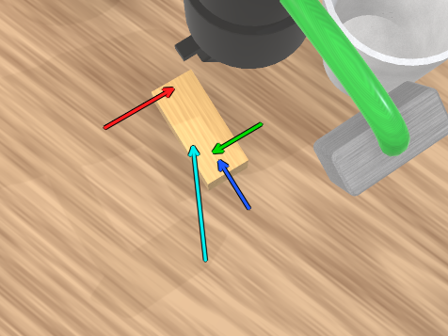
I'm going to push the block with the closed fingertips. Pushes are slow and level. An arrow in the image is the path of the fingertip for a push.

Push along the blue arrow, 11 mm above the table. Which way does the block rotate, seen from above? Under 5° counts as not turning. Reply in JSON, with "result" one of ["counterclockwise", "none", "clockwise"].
{"result": "none"}
